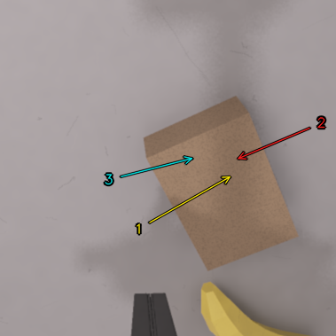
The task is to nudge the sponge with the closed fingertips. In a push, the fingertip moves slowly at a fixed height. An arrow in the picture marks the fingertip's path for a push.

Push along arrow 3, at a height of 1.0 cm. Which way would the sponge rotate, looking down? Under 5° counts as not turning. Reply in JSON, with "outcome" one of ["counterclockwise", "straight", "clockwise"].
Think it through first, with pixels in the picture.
The push goes from (120, 176) to (191, 158).
In the picture, it goes mostly right.
The center of mass is at (221, 187). Projected to the push's height, it's at (219, 183).
The push's line passes above the center of mass.
Pushing right, above the center of mass, turns it clockwise.
Answer: {"outcome": "clockwise"}
